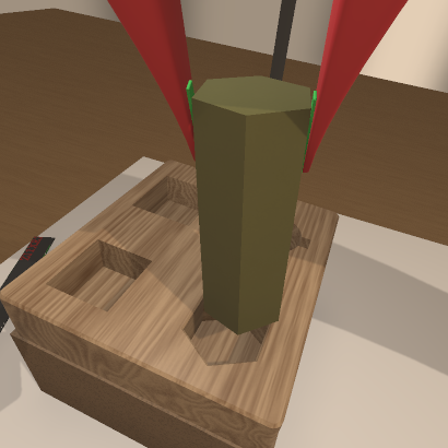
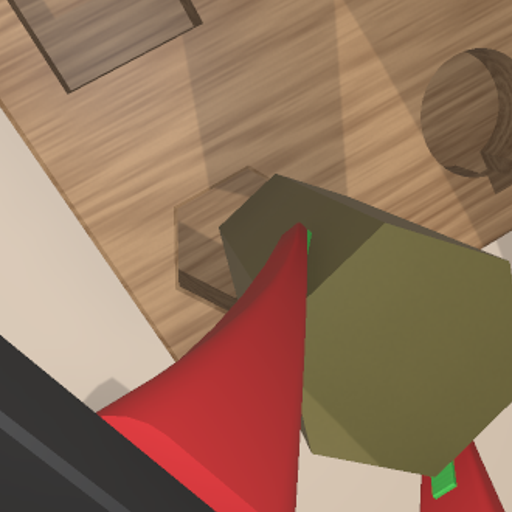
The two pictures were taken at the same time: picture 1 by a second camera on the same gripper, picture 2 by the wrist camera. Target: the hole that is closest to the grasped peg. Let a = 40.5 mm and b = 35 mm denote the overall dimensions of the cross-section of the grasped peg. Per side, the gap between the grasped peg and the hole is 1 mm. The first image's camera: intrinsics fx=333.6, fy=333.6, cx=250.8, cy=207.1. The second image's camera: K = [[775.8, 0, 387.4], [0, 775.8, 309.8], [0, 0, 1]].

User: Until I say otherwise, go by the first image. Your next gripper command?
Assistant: Swing the grasped peg's rear end 4.7° to the right, pivoting on its tip. Twist it 13.8° clockwise, as seen from its rear end. Shift the grasped peg 6 mm to the left and 9 mm nearer to the camera. Then guide it straight in.
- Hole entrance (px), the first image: (227, 324)
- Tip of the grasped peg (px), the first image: (244, 298)
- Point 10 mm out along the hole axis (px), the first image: (229, 312)
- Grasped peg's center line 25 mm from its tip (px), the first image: (245, 262)
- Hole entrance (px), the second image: (247, 247)
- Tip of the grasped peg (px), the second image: (293, 248)
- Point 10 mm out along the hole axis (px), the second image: (254, 256)
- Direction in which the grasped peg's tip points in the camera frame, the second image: [-0.29, -0.23, 0.93]
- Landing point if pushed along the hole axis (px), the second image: (284, 239)
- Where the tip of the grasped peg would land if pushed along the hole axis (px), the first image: (241, 311)
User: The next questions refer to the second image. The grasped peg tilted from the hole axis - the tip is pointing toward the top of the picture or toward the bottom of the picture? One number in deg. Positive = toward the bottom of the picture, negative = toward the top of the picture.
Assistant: 4.1
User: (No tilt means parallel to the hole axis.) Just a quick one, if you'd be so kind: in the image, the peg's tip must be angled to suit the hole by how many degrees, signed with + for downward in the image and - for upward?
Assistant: -4.1°
